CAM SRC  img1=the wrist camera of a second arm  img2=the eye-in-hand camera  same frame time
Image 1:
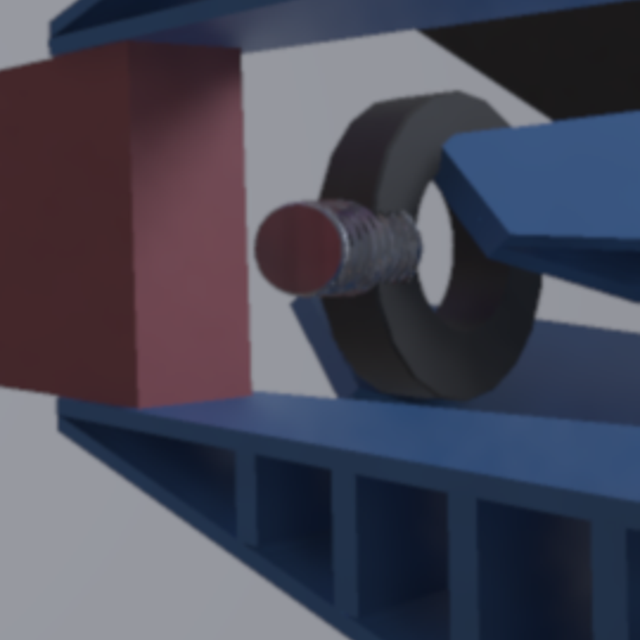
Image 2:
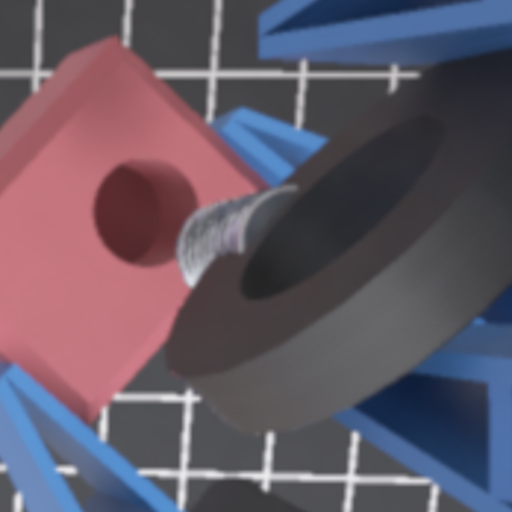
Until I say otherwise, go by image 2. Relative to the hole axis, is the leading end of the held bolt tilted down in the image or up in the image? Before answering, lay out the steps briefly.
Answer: Leading end at (228, 254)
30 mm back along its center line: (407, 230)
If it were straight, that would be at (424, 253)
The difference has a component of 24.1 px up in the image
At about 14.54 px/mm, that's 24.1 / 14.54 = 1.7 mm
Its tail end leans asin(1.7 / 30) = 3° that way, so its leading end points down in the image
So: down

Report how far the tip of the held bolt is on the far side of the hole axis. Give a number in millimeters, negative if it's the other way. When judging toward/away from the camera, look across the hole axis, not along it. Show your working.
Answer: Image 2: leading end at (228, 254), hole at (146, 212)
Image 1: leading end at (296, 249), hole at (167, 266)
Let g be the gap along the axis, d the offset away from image 2's camera, and s the offset downward in image 2
s ≈ 4.3 mm
In image 2 it looks 6.7 mm out along the axis: 0.38 g + 0.93 d - 0.04 s = 6.7
In image 1 it looks 11.8 mm out along the axis: 0.66 g + 0.5 d + 0.56 s = 11.8
Solving: g = 12.5 mm, d = 2.3 mm
So: +2.3

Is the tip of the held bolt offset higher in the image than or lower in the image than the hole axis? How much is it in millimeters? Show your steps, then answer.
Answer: Leading end at (228, 254), hole at (146, 212)
Gap along the axis ≈ 12.4 mm
Pushed straight in, it lands at (171, 254)
Its miss has a component of 43.7 px down in the image
Scale that way ≈ 10.08 px/mm
Offset = 43.7 / 10.08 = 4.3 mm
So: 4.3 mm lower

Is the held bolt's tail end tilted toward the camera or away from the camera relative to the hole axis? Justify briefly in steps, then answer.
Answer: Leading end at (228, 254)
30 mm back along its center line: (407, 230)
If it were straight, that would be at (424, 253)
The difference has a component of 14.9 px toward the camera
At about 13.77 px/mm, that's 14.9 / 13.77 = 1.1 mm
Its tail end leans asin(1.1 / 30) = 2° that way, so its leading end points away from the camera
So: toward
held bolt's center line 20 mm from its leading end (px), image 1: (410, 246)
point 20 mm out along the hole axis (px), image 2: (238, 204)
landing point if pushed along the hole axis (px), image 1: (208, 252)

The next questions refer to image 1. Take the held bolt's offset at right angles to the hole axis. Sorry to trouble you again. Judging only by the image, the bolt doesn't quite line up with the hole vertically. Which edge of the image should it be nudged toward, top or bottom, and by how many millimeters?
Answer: Bottom, 1.2 mm

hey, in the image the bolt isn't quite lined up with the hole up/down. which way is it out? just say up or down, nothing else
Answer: up

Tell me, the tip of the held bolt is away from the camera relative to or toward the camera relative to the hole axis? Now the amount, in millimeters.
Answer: 4.8 mm toward
